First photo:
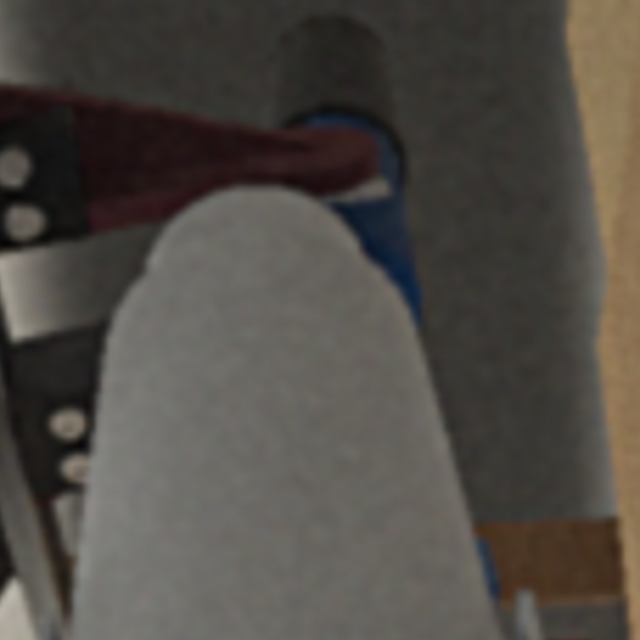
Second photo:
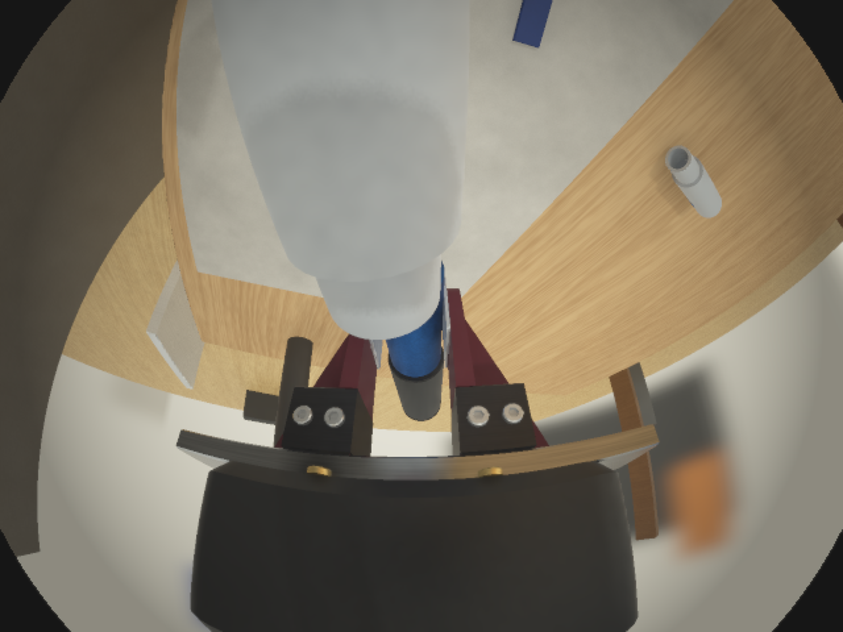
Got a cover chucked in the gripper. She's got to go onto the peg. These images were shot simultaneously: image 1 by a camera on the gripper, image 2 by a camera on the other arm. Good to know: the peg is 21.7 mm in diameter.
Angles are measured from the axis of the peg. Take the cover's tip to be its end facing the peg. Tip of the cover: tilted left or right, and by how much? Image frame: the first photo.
Left by 4°
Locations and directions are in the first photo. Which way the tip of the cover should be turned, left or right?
It should be turned to the right.
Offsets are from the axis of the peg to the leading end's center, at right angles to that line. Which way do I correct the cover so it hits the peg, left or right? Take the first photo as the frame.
right
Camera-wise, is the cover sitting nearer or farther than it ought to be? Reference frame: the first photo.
nearer
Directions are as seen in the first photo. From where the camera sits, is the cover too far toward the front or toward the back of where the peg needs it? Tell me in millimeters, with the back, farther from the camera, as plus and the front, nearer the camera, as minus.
-4.2 mm
